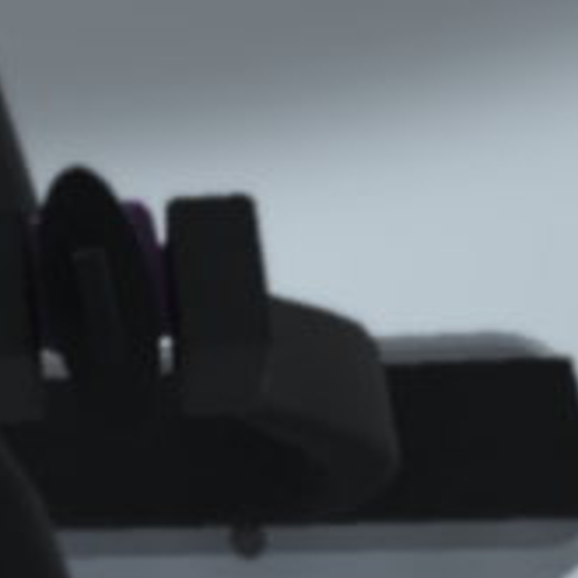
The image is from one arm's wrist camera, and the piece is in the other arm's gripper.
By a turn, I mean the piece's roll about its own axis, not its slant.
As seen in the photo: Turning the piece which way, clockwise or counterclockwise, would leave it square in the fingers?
Clockwise
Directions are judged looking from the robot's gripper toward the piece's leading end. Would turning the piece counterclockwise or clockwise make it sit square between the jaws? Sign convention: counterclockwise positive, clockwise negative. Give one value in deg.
7
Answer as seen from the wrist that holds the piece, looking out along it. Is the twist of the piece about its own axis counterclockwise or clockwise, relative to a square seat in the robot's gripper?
Clockwise
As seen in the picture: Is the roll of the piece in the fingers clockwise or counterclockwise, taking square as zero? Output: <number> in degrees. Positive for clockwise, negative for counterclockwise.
-7
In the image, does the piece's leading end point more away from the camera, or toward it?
Toward
